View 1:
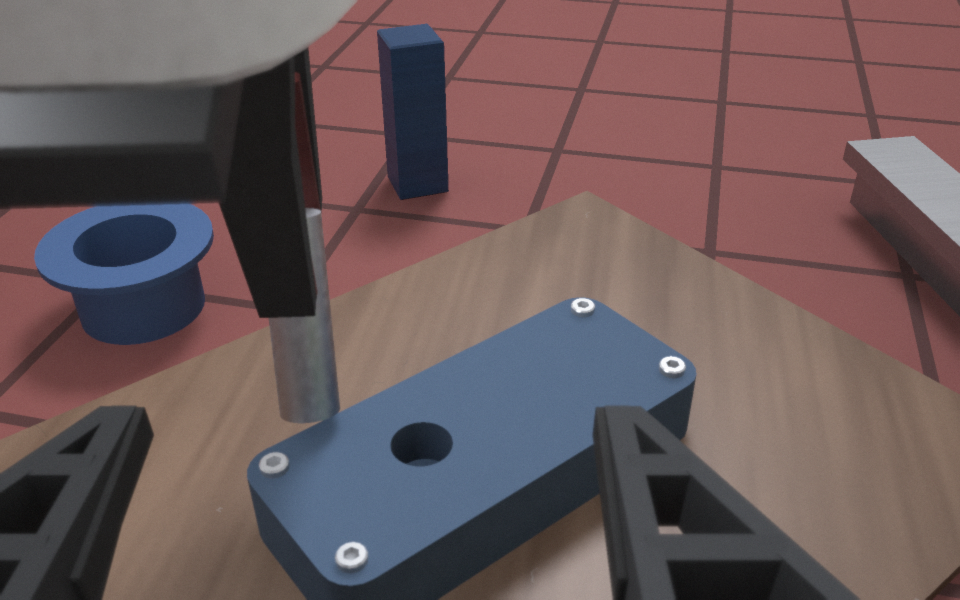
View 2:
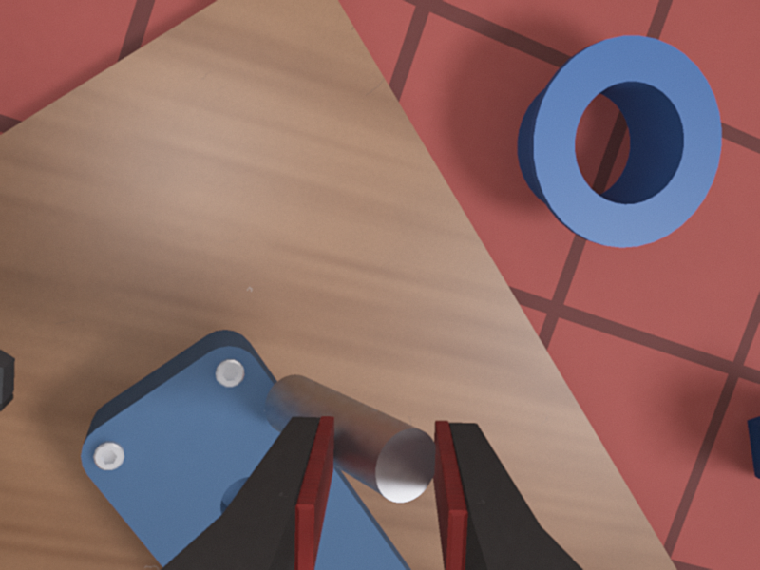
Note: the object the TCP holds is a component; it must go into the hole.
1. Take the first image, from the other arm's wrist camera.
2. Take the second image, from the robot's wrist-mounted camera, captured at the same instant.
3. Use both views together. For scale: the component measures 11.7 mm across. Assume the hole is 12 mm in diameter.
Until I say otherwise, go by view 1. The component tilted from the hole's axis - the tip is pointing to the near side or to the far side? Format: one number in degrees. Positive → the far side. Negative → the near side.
-19
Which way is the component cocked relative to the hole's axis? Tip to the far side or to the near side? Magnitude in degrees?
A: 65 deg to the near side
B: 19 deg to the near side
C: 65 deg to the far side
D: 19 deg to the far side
B
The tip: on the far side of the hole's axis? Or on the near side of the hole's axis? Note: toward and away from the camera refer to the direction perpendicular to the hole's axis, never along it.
Far side
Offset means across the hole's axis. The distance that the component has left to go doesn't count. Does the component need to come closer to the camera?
Yes.
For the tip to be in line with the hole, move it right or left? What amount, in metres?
Right, 0.0206 m
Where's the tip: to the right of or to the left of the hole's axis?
Left
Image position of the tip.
[310, 411]
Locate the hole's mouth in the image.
[421, 443]
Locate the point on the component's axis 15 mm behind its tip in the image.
[302, 338]
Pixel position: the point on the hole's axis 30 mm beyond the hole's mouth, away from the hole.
[413, 319]
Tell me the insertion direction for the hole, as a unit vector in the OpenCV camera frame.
[0.01, 0.81, 0.58]
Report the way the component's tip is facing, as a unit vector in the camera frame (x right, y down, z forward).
[0.05, 0.96, 0.28]
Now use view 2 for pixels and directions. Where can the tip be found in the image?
[292, 403]
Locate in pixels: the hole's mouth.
[250, 505]
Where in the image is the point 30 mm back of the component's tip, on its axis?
[375, 448]
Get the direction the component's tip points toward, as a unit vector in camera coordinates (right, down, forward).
[-0.55, -0.12, 0.83]
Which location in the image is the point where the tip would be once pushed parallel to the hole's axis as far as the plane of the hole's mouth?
[290, 399]
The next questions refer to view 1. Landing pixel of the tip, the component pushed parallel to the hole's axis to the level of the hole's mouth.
[312, 422]
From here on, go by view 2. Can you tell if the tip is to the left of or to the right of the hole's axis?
Right
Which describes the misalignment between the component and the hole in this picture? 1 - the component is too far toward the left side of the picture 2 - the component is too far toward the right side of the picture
2
